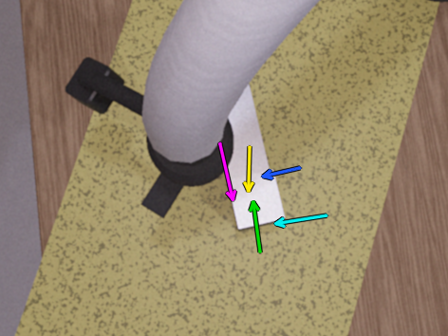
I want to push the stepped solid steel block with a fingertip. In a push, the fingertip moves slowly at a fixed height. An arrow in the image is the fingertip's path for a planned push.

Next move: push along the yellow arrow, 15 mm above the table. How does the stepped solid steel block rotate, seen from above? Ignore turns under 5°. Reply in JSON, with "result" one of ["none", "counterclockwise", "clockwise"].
{"result": "none"}
